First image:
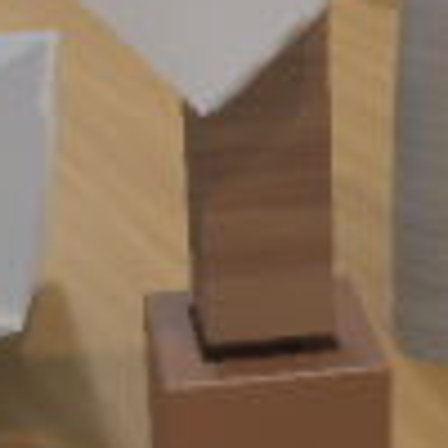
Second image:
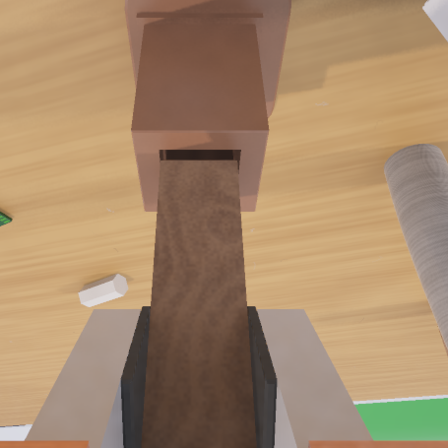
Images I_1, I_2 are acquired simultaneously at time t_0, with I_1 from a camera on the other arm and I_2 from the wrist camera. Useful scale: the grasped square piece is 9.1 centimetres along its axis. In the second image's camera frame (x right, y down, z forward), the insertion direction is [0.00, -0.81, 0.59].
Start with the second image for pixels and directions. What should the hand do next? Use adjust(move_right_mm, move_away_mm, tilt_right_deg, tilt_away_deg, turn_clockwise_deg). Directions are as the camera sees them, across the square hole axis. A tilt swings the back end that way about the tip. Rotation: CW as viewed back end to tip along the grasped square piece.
adjust(0.3, 0.0, 0, 0, 0)
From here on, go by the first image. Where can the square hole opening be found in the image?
(261, 327)
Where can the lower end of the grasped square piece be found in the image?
(261, 317)
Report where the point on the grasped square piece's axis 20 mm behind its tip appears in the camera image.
(257, 187)
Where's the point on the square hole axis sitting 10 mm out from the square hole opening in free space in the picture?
(259, 263)
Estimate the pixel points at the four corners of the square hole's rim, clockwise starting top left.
(186, 305), (317, 293), (341, 350), (202, 363)
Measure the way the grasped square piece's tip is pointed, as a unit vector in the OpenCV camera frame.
[0.04, 0.92, 0.39]
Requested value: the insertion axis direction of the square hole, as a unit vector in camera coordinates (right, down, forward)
[0.04, 0.92, 0.39]
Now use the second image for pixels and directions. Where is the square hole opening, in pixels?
(199, 176)
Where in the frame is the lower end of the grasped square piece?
(198, 181)
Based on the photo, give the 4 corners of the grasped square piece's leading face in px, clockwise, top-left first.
(165, 160), (232, 160), (228, 200), (168, 200)
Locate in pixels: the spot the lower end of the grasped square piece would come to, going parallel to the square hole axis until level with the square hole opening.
(198, 176)
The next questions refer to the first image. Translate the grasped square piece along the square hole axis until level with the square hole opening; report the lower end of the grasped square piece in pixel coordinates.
(262, 328)
